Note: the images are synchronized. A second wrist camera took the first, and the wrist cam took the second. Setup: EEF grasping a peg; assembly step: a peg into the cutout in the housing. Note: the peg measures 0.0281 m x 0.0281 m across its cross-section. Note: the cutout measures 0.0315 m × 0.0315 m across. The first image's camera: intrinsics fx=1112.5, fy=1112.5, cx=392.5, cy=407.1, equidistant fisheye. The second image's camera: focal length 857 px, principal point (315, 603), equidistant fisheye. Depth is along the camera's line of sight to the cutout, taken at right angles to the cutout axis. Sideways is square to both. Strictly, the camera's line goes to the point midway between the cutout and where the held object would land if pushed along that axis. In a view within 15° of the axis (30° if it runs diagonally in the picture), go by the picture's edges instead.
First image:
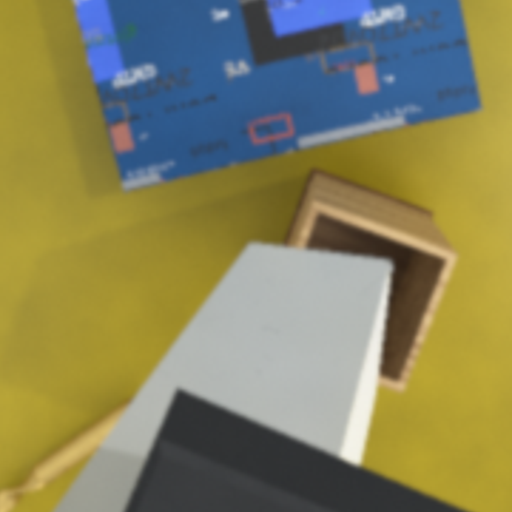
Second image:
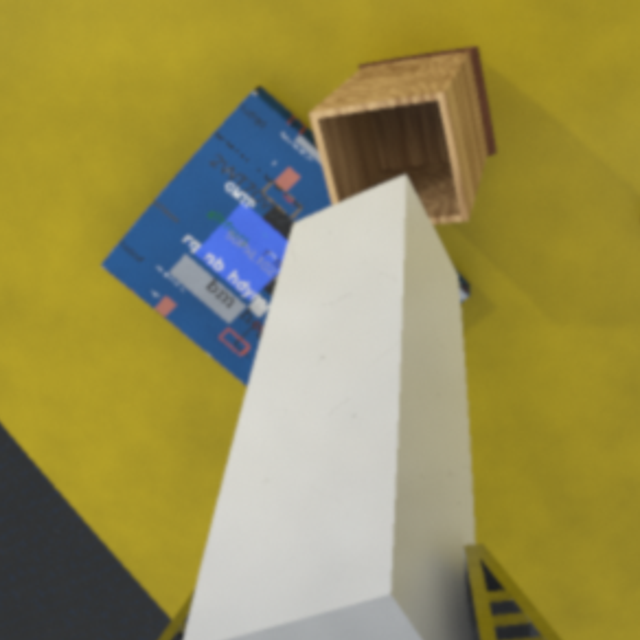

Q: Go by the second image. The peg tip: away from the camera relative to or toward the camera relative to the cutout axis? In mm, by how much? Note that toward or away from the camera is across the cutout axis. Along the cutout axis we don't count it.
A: away, 8 mm

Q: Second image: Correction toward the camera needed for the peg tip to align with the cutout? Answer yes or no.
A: yes

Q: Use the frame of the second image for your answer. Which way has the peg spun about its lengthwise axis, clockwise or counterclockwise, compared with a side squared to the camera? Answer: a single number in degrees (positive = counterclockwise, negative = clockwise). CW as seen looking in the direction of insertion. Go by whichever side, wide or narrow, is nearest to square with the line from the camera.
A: 30.9

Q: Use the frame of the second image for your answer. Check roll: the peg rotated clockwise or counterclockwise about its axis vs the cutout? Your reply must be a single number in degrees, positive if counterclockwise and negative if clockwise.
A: 14.2

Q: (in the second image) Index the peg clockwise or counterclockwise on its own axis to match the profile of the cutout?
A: clockwise

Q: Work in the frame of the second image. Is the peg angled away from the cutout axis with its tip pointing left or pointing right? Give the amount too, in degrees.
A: left, 9.2°

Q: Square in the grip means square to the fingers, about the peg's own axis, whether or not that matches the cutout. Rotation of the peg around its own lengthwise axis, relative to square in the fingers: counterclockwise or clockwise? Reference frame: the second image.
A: counterclockwise
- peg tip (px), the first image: (313, 318)
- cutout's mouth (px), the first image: (358, 298)
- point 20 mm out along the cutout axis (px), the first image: (362, 318)
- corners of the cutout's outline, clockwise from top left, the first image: (318, 211), (447, 259), (398, 383), (271, 338)
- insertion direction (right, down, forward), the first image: [-0.07, -0.30, 0.95]
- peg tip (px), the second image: (377, 248)
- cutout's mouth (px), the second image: (389, 165)
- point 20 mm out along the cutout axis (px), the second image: (375, 189)
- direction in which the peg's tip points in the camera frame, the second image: [0.10, -0.76, 0.64]
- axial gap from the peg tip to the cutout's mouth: 33 mm
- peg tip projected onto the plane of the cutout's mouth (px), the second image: (400, 203)
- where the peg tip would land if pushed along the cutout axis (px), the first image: (314, 286)

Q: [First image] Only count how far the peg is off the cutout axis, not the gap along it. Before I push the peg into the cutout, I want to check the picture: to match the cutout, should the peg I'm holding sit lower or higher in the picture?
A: lower

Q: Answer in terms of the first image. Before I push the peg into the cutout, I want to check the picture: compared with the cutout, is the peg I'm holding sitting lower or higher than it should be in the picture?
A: higher
